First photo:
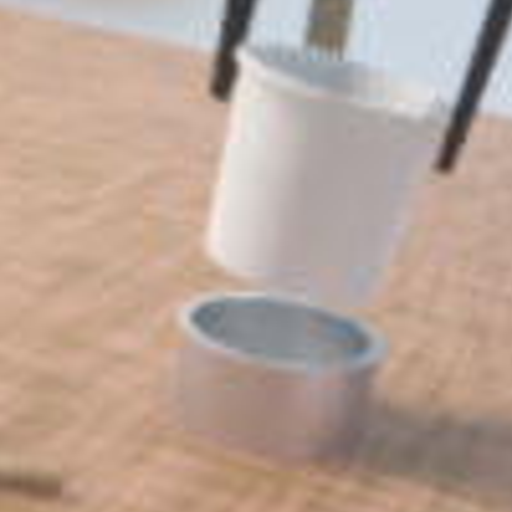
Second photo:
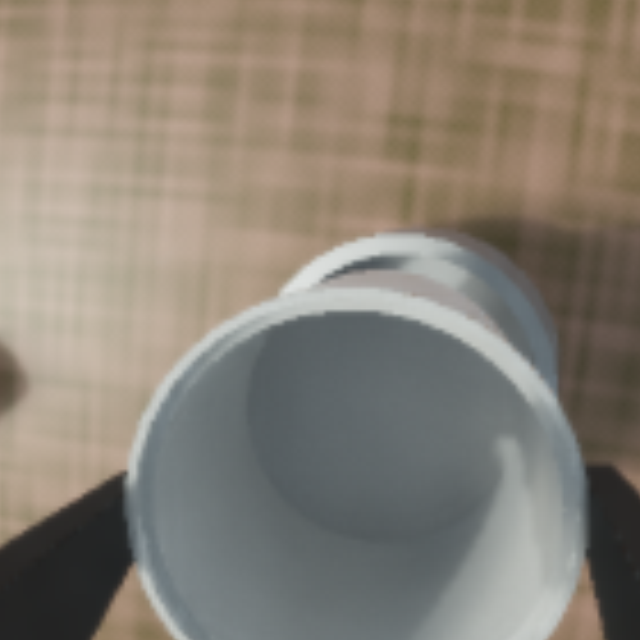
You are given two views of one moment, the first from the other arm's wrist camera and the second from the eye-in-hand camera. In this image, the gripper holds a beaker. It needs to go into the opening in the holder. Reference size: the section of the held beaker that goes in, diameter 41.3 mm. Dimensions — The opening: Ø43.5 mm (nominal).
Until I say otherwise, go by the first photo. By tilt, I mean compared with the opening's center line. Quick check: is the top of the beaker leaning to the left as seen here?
No.
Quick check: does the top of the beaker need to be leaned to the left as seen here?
Yes.
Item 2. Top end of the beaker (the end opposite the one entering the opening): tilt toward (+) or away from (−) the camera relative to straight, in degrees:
3°
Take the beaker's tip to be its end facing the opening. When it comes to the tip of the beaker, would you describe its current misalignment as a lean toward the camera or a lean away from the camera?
Away
